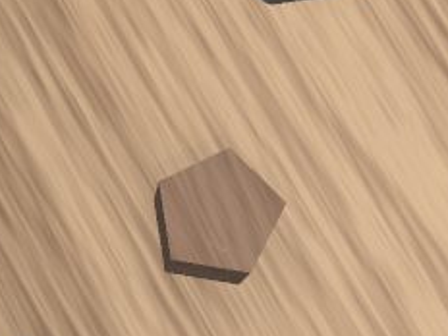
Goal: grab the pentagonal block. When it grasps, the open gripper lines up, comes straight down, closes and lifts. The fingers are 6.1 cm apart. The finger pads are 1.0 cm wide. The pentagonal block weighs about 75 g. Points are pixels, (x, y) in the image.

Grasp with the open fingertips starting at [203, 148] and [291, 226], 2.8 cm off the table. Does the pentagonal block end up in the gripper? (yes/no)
yes
